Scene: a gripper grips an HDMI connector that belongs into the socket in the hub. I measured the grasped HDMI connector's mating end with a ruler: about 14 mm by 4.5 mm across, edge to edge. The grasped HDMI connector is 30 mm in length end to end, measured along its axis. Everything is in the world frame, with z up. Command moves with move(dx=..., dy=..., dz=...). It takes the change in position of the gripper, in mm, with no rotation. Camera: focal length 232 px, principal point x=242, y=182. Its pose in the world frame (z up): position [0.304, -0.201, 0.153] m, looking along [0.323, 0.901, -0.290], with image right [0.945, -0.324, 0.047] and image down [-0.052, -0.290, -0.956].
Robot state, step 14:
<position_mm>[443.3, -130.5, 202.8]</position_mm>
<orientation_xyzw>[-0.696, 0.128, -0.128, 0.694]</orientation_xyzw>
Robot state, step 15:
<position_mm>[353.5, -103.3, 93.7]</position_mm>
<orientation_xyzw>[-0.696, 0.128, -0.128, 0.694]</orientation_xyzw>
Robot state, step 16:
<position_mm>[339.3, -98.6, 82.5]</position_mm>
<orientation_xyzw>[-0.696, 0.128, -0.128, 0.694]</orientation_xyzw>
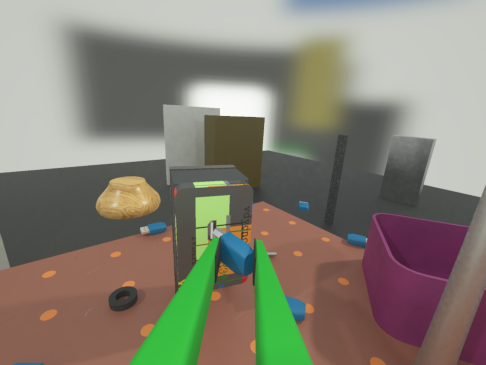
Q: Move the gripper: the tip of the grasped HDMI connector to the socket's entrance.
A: move(dx=0.1, dy=9.2, dz=0.1)

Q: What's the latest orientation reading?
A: [-0.696, 0.128, -0.128, 0.694]

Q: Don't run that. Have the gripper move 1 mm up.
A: move(dx=0.0, dy=0.0, dz=1.0)

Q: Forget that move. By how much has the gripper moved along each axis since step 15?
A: [-14.2, 4.7, -11.2]
